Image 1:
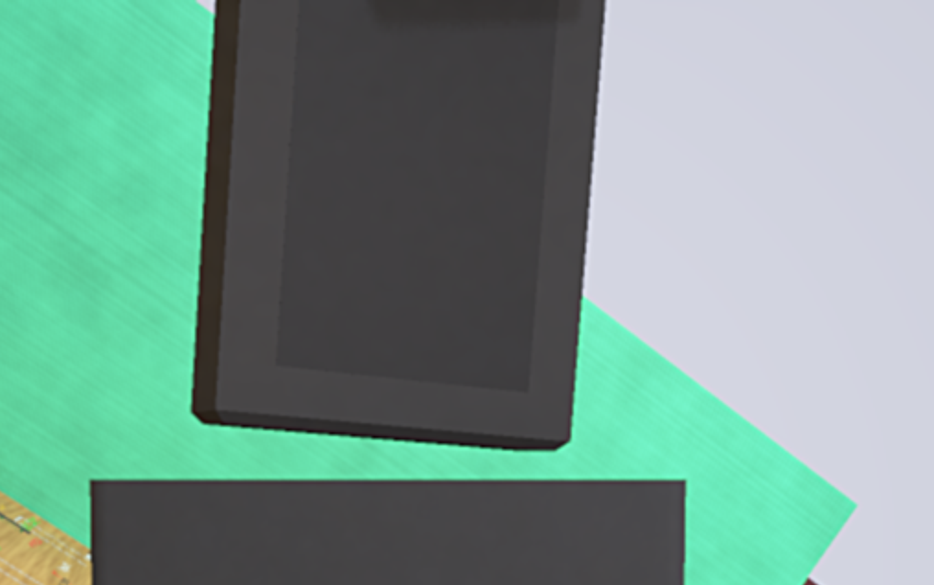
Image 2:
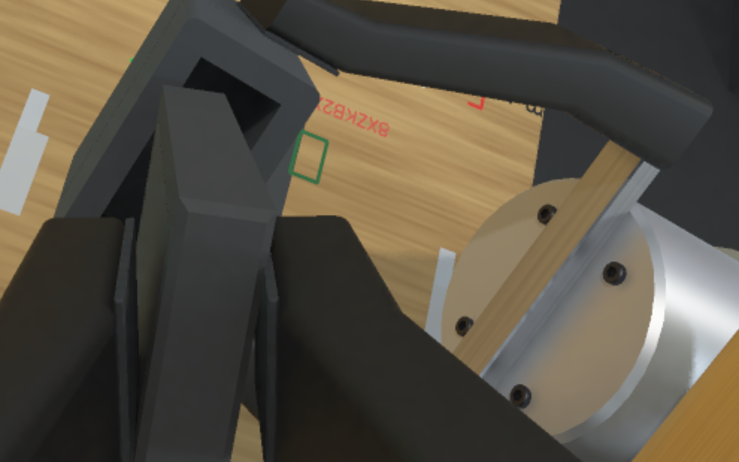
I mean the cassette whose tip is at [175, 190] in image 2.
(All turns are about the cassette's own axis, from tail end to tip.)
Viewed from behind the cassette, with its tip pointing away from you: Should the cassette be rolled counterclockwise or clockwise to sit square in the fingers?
Counterclockwise

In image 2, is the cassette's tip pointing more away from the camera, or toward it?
Away

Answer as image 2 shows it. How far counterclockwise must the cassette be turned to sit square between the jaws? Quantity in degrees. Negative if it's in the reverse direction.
10

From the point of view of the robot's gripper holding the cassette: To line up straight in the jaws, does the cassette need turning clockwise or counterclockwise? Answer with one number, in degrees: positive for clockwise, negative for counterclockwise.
-10
